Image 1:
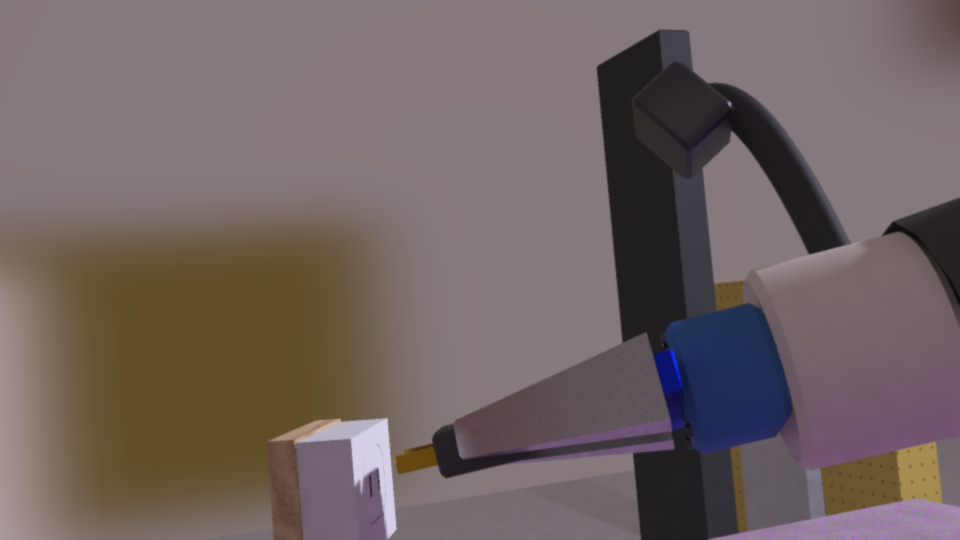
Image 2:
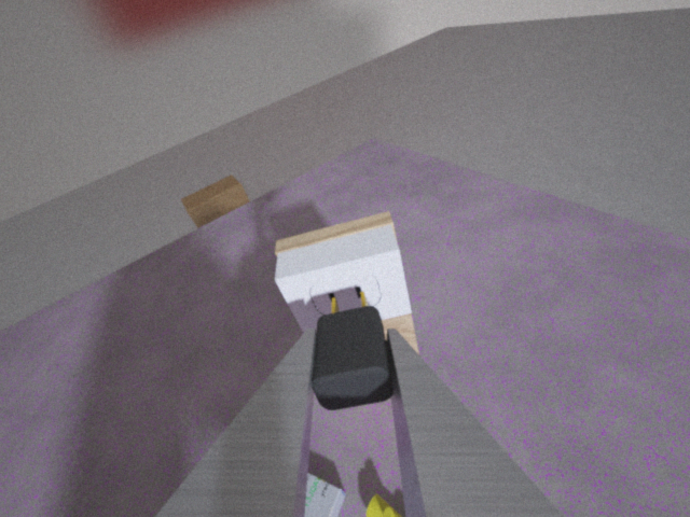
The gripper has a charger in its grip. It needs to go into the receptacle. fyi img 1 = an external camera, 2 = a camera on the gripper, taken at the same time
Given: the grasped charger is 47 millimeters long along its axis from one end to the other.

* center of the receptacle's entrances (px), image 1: [374, 482]
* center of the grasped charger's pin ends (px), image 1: [400, 462]
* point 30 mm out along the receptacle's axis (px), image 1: [458, 477]
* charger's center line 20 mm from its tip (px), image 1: [454, 449]
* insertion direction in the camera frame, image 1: [-0.99, 0.09, 0.11]
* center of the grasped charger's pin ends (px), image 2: [349, 299]
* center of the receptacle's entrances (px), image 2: [345, 295]
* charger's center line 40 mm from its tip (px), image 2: [352, 374]
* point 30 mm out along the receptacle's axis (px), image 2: [352, 349]
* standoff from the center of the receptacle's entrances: 9.3 mm
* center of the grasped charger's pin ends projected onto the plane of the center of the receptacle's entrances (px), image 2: [348, 284]
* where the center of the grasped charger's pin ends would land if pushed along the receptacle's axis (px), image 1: [375, 464]
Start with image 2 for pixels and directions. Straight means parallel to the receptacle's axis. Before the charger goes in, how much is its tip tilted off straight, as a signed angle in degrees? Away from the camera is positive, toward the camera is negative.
+9°
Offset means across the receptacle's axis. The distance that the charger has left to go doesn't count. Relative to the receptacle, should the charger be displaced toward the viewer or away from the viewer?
Away from the viewer
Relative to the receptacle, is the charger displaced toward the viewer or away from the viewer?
Toward the viewer
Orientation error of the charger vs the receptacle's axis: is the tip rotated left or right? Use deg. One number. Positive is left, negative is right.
-3
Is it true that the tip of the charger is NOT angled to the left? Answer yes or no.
yes
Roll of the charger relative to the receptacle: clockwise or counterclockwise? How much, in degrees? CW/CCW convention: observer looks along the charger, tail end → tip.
counterclockwise, 1°
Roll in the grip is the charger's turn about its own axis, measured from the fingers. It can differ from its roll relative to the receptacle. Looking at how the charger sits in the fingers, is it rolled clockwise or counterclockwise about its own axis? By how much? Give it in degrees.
counterclockwise, 16°
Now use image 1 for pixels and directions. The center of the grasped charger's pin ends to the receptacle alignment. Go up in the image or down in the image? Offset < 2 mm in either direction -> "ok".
down
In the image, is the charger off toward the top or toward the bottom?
Top
